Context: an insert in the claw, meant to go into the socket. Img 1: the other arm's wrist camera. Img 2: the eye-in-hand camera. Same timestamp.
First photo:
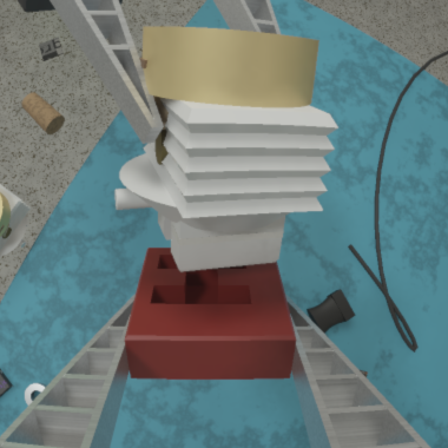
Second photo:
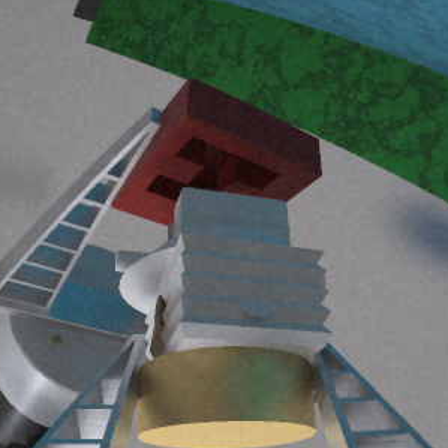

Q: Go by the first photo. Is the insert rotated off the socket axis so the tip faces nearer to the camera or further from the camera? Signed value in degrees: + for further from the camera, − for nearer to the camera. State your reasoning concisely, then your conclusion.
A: If it were straight, the insert would be seen about 62° from end-on
It's seen about 62° from end-on
Its tail end leans 62 - 62 = 0°
=> 0
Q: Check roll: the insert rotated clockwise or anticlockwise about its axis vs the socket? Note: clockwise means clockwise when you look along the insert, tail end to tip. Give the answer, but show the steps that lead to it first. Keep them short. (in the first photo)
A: Across its tip, its midline runs from (169, 247) to (256, 240)
Matched to the socket, that would run from (168, 241) to (259, 246)
So it's rolled about 17° anticlockwise
=> anticlockwise
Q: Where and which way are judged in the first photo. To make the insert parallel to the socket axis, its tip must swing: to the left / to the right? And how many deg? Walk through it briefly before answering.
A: Tip at (214, 243)
50 mm back along its center line: (227, 81)
If it were straight, that would be at (215, 81)
The difference has a component of 11.9 px to the right
At about 3.71 px/mm, that's 11.9 / 3.71 = 3.2 mm
Its tail end leans asin(3.2 / 50) = 4° that way, so its tip points to the left
=> right, 4°
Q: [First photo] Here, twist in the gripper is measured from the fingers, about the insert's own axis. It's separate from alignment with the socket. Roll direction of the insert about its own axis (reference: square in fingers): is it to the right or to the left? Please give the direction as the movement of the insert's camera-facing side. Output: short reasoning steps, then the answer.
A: Across its tip, its midline runs from (169, 247) to (256, 240)
Square in the fingers, that would run from (174, 253) to (250, 234)
So it's rolled about 16° to the left
=> left
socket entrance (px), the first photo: (201, 276)
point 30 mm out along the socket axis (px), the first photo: (200, 190)
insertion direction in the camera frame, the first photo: [0.00, 0.84, 0.54]
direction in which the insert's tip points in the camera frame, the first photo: [-0.06, 0.83, 0.55]
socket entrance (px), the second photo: (210, 182)
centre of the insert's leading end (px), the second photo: (220, 219)
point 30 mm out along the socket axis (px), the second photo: (206, 267)
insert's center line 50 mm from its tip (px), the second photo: (225, 383)
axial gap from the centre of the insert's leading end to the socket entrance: 12.4 mm
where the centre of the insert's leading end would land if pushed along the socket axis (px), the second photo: (222, 186)
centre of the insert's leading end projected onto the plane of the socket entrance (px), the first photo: (214, 276)
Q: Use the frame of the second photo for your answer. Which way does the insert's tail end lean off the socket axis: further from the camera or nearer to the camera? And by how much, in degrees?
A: further, 2°
